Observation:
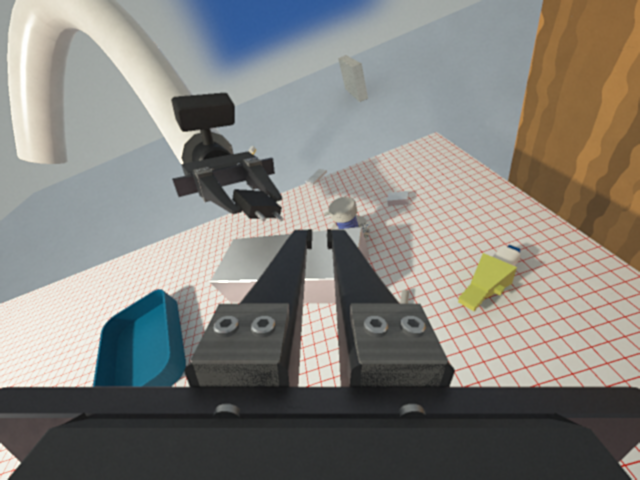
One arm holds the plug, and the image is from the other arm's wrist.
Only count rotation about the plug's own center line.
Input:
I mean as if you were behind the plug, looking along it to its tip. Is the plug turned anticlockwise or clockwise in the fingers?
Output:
Anticlockwise
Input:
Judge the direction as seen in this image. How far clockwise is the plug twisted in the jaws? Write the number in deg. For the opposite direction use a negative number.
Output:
19
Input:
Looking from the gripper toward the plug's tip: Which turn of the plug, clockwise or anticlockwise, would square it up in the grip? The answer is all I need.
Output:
Clockwise
